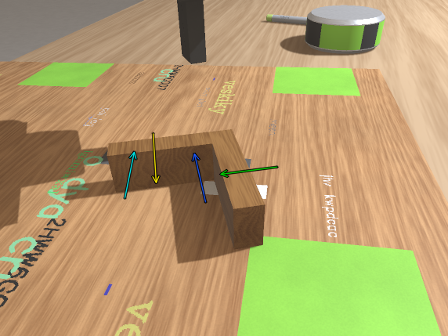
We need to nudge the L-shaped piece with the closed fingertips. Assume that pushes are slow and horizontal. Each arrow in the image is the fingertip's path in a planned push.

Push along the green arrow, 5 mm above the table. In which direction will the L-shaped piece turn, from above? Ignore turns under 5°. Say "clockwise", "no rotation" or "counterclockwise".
counterclockwise
